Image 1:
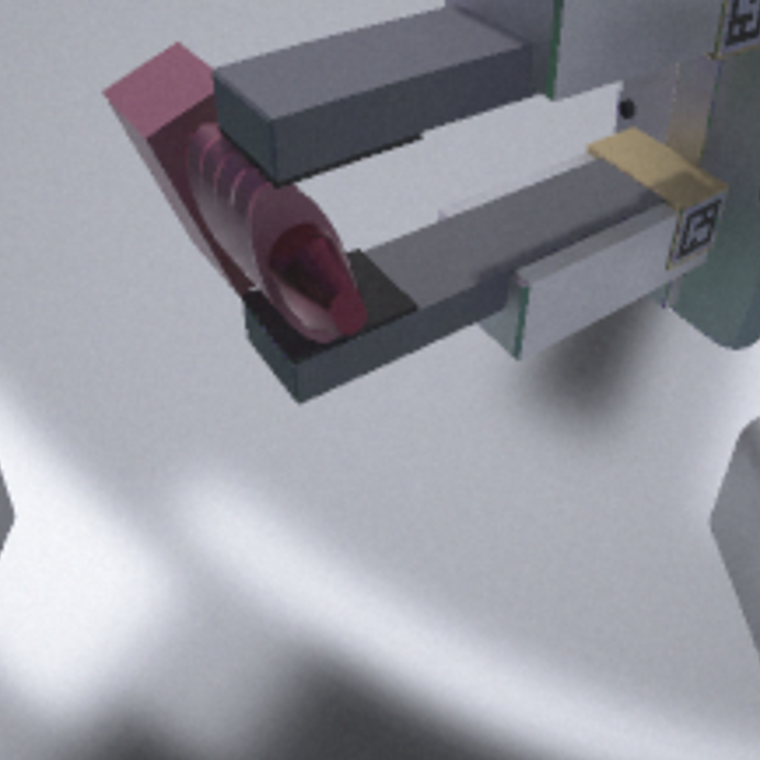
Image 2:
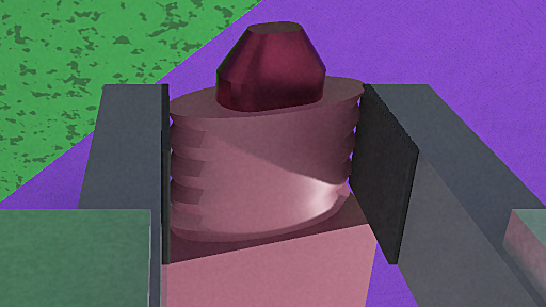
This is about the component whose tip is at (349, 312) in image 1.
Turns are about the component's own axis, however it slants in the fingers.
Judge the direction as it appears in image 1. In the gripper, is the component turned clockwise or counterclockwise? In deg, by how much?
counterclockwise, 18°
